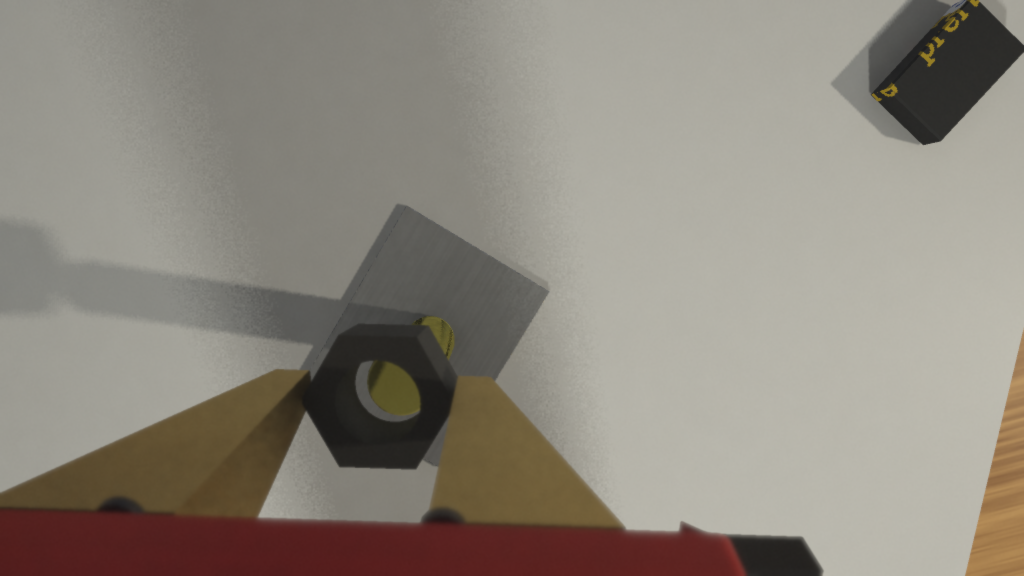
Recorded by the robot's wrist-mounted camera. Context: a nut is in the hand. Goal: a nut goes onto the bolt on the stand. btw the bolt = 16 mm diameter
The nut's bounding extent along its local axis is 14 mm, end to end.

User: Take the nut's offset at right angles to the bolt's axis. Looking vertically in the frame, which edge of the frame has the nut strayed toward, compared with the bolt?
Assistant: The top edge

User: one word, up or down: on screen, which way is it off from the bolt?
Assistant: up

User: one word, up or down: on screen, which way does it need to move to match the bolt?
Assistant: down

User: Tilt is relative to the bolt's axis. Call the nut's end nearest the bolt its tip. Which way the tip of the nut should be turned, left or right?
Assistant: It should be turned to the left.

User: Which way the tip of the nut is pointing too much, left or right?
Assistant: It points too much to the right.
